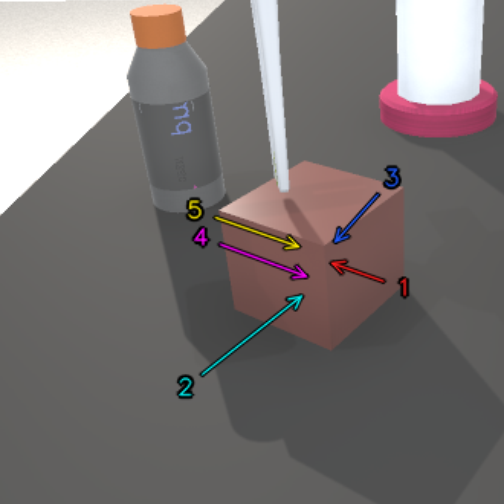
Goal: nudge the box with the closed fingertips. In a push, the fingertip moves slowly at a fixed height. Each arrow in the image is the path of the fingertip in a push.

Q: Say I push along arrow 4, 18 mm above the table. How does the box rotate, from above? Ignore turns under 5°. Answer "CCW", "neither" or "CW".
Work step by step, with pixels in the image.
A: The push goes from [220, 244] to [305, 276].
In the image, it goes mostly right.
The center of mass is at [317, 249]. Projected to the push's height, it's at [318, 266].
The push's line passes below the center of mass.
Pushing right, below the center of mass, turns it counterclockwise.
Answer: CCW
